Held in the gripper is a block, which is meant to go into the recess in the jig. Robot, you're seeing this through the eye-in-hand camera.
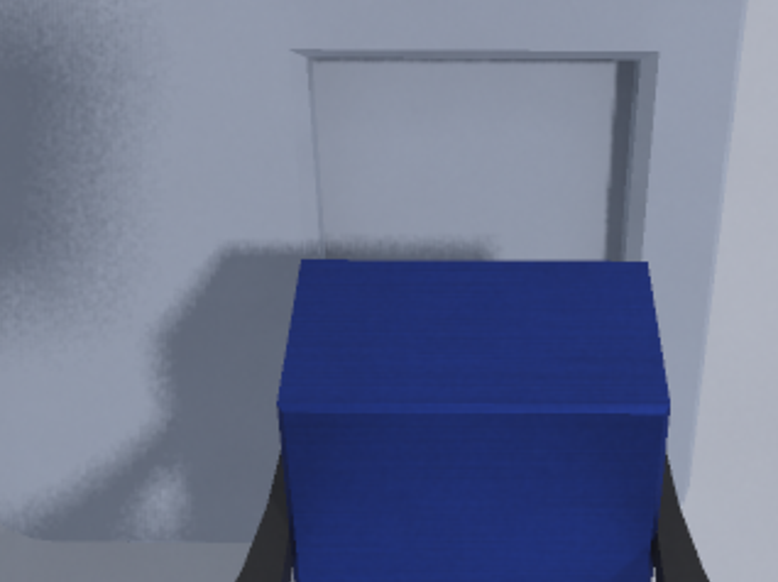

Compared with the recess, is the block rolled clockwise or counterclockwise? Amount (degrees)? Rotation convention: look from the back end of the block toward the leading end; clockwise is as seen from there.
0°
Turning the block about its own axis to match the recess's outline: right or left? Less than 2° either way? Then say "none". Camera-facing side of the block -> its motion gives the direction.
none
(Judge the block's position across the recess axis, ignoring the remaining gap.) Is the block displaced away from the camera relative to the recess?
Yes
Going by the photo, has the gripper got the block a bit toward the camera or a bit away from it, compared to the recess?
A bit away from the camera, 5.4 mm.
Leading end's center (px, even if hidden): (474, 394)
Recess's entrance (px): (473, 211)
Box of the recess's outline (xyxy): [305, 64, 641, 341]
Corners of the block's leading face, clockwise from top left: (307, 261), (641, 262), (620, 511), (326, 510)
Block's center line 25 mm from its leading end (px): (473, 539)
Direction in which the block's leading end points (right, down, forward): [0.00, -0.63, 0.78]
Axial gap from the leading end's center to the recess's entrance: 3.27 cm
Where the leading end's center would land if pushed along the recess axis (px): (474, 246)
